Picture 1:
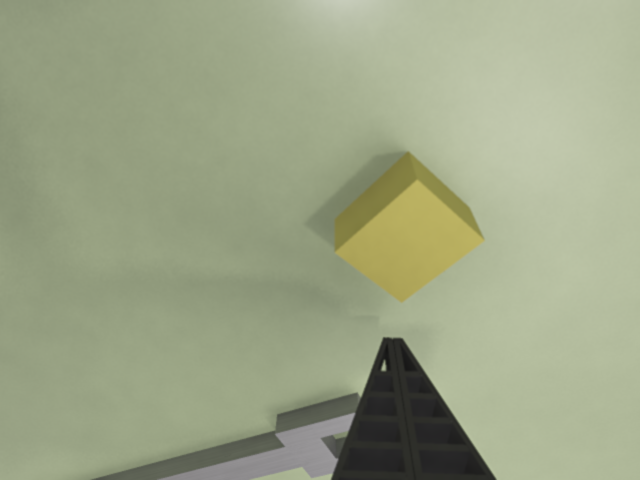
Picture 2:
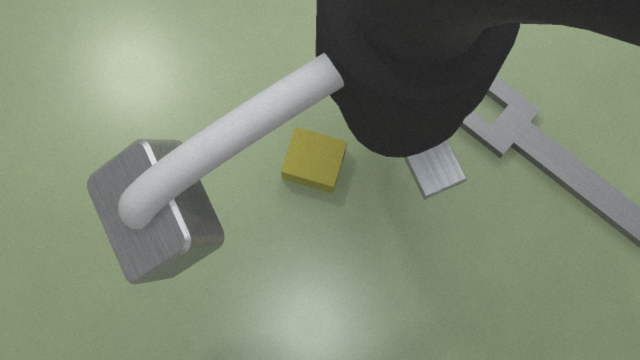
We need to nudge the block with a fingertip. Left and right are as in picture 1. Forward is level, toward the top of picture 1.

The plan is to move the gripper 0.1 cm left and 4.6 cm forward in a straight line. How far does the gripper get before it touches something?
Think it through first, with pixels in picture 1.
Path of the gripper's tip: (391, 346) to (404, 208)
Height above the table: 1.1 cm to 1.1 cm
After 1.8 cm, a finger hits the block at (401, 301).
Answer: About 1.8 cm
